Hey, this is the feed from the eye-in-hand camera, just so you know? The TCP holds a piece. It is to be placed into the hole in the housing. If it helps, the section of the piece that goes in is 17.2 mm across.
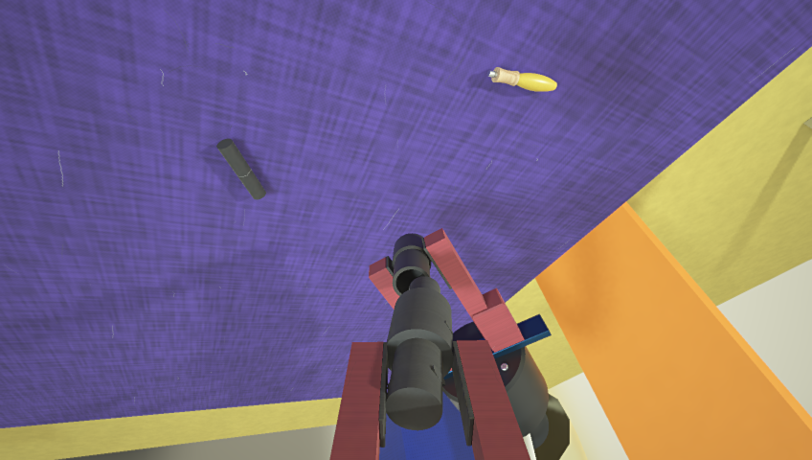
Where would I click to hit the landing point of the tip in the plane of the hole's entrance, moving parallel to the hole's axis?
[424, 287]
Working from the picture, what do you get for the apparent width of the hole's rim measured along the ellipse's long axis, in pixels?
32 px
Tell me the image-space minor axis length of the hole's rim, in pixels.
27 px
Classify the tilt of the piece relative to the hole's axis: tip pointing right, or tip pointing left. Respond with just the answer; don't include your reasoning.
right
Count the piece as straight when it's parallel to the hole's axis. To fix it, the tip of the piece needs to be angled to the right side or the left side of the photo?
It needs to be angled to the left side.
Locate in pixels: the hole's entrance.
[411, 283]
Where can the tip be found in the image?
[424, 289]
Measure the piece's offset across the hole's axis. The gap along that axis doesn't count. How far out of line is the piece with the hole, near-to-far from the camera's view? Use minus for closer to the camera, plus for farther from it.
+2.6 mm
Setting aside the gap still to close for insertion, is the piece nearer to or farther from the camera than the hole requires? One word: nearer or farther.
farther
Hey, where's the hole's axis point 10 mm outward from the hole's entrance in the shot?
[411, 293]
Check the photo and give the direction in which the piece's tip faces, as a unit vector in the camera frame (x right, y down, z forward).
[0.11, -0.36, 0.93]
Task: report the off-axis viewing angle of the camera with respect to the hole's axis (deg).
30°
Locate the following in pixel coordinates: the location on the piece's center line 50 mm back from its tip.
[418, 352]
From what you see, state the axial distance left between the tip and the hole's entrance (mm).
2.1 mm
